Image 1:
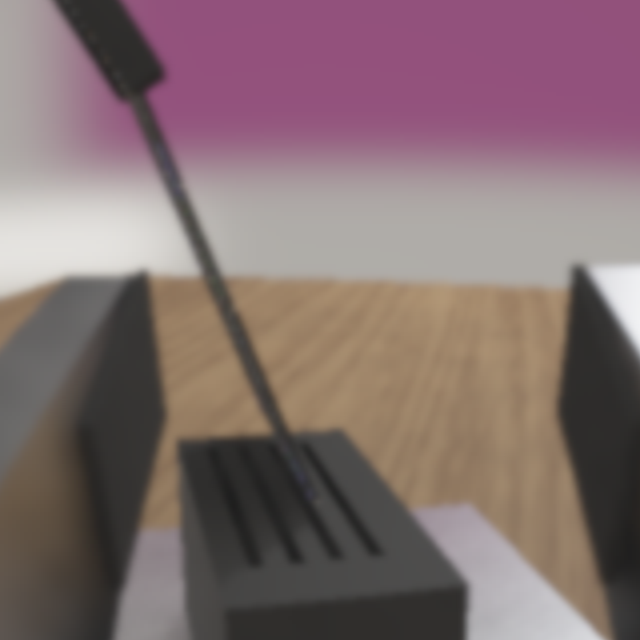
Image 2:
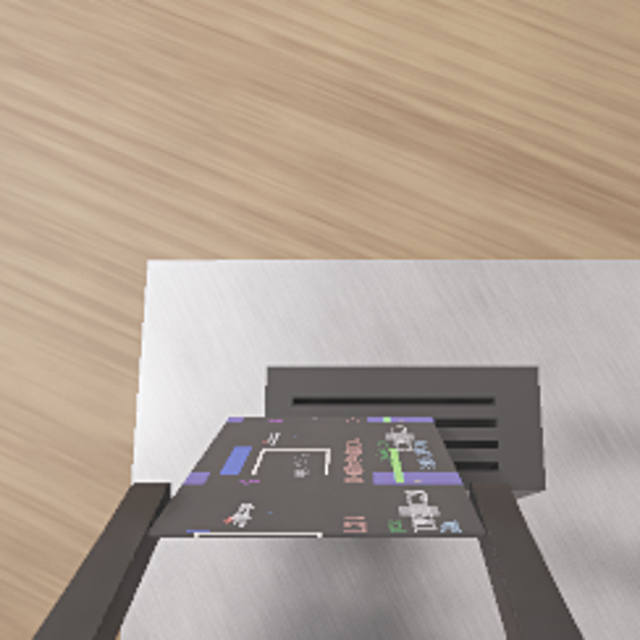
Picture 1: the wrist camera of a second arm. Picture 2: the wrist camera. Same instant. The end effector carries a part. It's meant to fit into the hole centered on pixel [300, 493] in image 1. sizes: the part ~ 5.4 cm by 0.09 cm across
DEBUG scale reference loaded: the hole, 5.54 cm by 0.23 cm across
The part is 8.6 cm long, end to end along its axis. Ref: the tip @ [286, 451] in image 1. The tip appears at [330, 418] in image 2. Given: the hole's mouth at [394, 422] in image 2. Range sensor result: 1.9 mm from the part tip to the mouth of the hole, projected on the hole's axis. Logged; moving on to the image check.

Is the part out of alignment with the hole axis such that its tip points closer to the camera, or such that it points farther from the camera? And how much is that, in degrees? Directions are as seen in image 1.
5° farther
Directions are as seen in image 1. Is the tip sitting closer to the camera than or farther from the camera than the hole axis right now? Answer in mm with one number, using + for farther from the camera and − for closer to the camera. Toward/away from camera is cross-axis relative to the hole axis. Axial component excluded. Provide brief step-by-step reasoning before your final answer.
Tip at [286, 451], hole at [300, 493]
Gap along the axis ≈ 1.9 mm
Pushed straight in, it lands at [286, 461]
Its miss has a component of 32.6 px farther from the camera
Scale that way ≈ 1.92 px/mm
Offset = 32.6 / 1.92 = 17.0 mm
=> 17.0
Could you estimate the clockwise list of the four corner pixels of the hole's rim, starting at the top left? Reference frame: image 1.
[266, 444], [278, 443], [346, 559], [330, 560]
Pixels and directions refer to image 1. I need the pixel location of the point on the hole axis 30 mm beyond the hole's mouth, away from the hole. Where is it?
[299, 316]
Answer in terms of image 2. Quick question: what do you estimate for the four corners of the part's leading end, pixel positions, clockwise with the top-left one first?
[234, 416], [425, 416], [425, 420], [234, 420]
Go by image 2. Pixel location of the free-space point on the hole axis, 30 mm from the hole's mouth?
[399, 402]
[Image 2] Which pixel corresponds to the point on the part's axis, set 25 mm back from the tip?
[327, 441]
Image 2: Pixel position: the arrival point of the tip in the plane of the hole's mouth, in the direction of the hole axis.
[330, 419]
